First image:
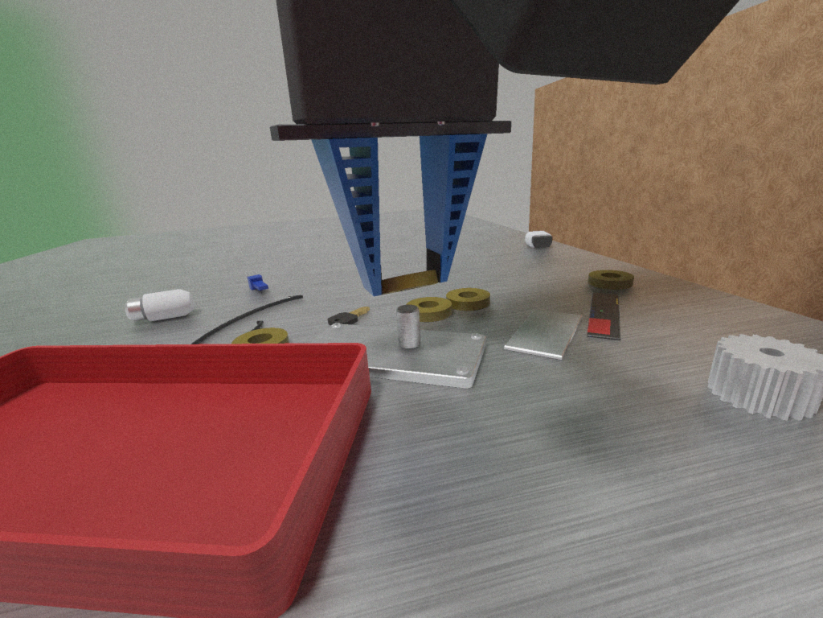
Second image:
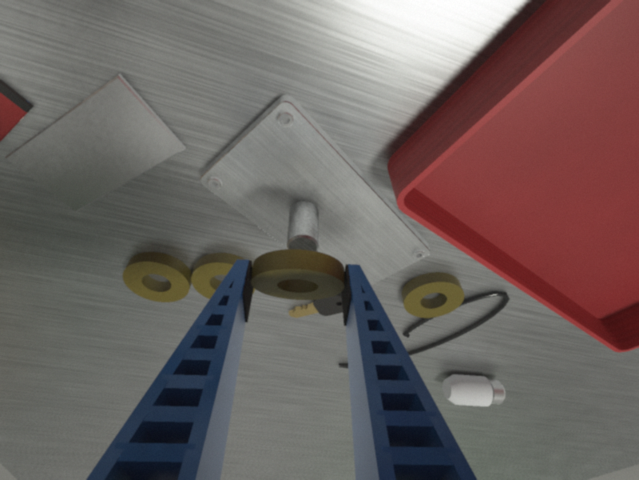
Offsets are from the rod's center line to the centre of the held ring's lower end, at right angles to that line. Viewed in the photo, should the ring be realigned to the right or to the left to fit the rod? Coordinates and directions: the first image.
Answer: Left

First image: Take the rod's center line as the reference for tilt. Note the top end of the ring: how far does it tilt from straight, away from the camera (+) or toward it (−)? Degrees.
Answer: 19°

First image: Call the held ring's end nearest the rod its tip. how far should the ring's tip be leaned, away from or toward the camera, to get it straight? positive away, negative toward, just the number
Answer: +19°

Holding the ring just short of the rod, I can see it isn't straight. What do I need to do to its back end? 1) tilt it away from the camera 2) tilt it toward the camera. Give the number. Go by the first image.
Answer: 2

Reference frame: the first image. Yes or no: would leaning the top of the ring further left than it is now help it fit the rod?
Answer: no

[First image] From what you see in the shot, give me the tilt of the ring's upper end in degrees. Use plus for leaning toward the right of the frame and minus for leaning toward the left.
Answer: -7°

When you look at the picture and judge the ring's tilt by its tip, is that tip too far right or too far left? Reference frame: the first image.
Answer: The tip is too far right.
